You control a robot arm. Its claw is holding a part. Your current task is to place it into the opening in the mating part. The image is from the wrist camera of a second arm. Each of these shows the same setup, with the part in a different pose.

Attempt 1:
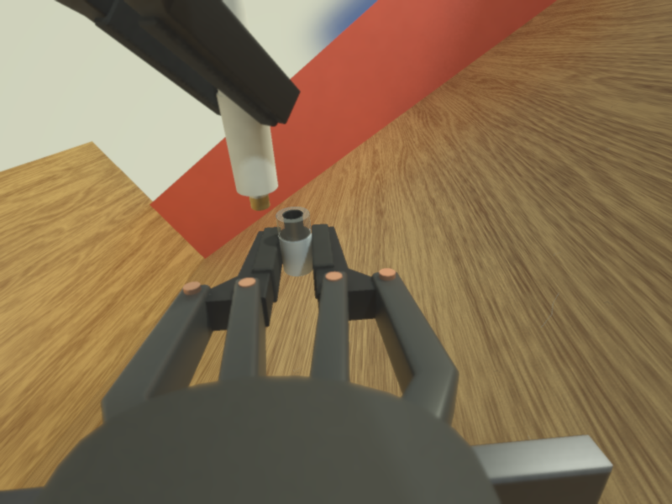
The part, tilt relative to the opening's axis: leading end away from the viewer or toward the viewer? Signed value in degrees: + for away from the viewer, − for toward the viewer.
-0.2
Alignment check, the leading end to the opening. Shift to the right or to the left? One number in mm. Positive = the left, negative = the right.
-10.3

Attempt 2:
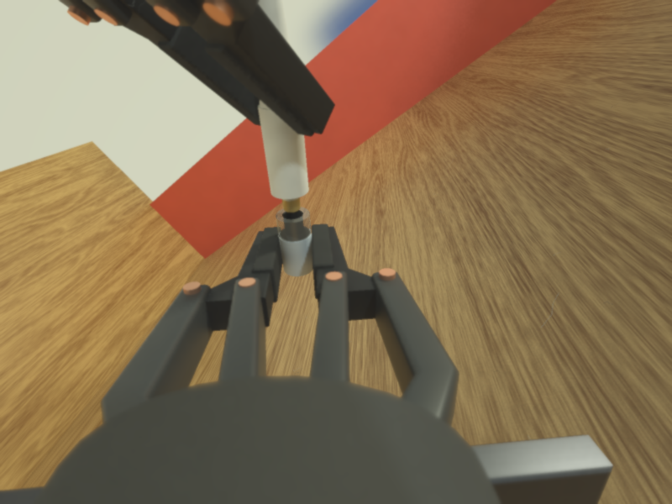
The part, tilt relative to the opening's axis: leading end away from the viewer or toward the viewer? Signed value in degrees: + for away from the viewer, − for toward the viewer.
0.0
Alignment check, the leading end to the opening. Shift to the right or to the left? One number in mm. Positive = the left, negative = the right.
0.0

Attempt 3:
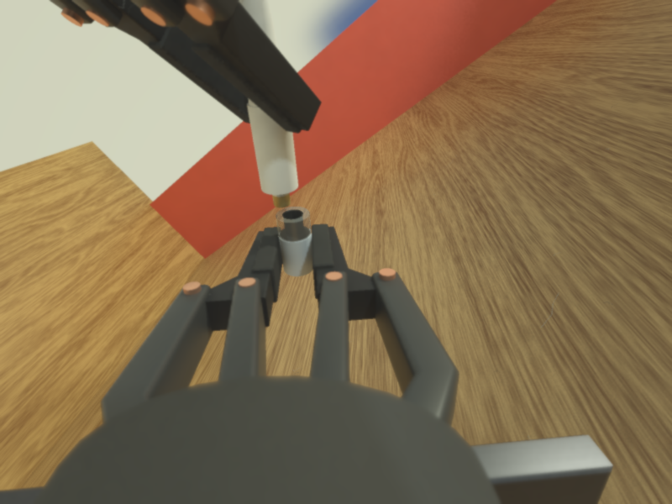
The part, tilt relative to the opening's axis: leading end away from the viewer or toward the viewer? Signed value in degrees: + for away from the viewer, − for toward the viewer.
-0.2
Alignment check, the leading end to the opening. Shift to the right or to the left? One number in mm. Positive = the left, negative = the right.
-3.2

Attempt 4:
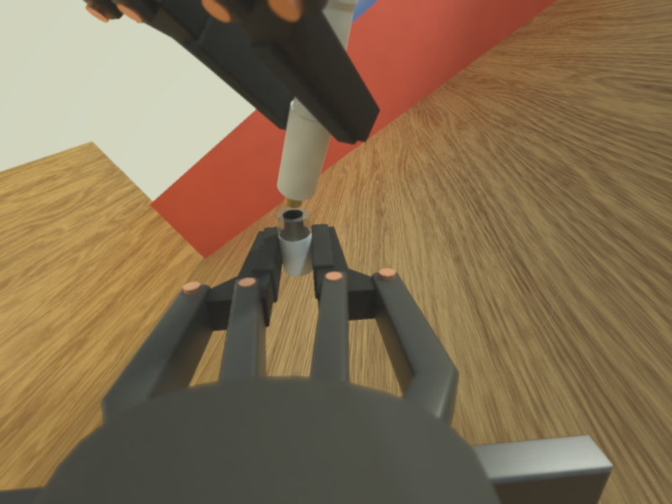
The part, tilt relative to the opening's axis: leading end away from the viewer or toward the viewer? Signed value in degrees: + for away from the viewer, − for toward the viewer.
16.7
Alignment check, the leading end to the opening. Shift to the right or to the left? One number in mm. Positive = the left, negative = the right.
0.7

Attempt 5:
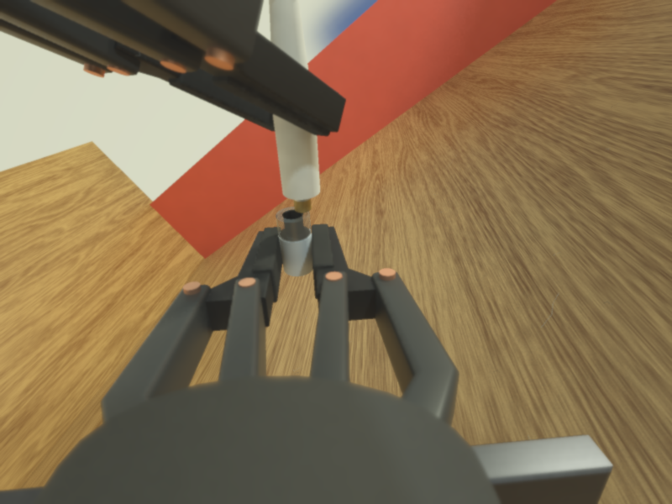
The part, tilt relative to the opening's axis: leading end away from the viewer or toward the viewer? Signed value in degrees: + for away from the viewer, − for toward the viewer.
0.3
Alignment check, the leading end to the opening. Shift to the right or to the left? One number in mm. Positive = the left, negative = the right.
3.9

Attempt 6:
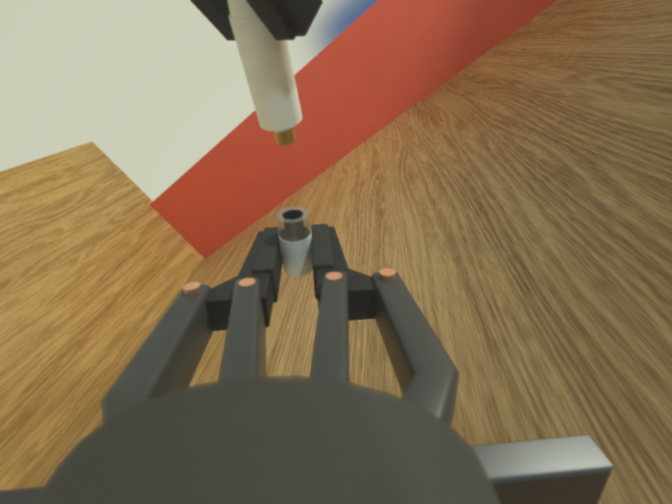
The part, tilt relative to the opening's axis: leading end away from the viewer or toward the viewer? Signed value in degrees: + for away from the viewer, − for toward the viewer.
10.3
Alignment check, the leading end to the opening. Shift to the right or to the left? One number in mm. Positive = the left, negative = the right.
0.6

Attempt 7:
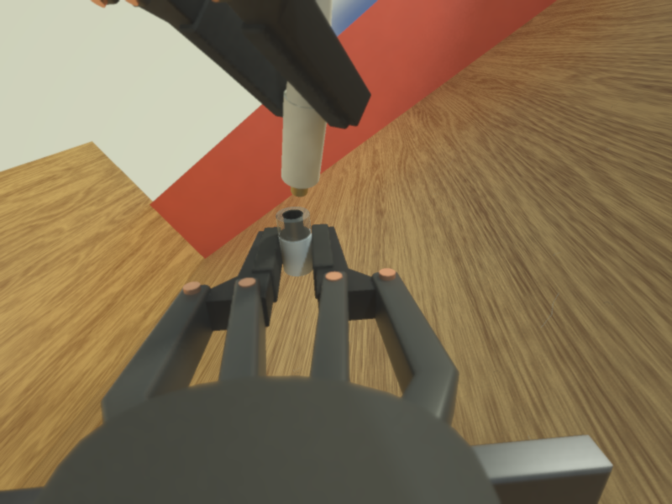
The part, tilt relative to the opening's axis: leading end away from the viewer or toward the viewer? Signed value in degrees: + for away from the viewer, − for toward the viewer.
16.4
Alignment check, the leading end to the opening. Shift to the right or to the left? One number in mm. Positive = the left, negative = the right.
3.2

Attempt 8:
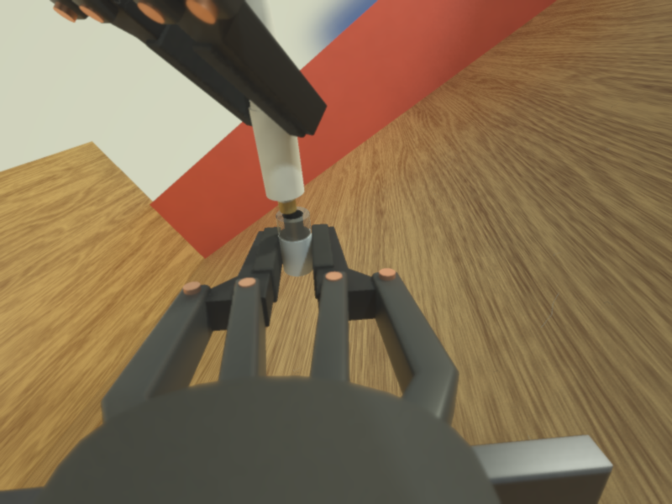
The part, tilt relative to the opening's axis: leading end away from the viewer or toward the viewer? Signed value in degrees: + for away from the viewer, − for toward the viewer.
0.2
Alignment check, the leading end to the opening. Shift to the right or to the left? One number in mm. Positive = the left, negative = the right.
-1.3
